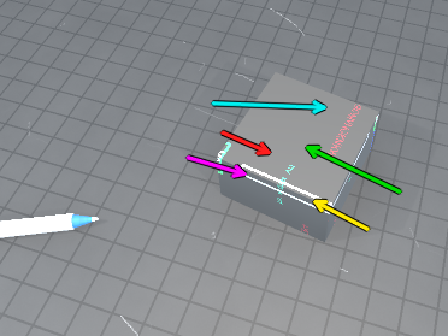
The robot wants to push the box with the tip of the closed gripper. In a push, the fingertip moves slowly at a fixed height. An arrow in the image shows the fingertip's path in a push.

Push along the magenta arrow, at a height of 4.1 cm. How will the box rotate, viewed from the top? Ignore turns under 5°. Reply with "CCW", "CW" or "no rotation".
CCW
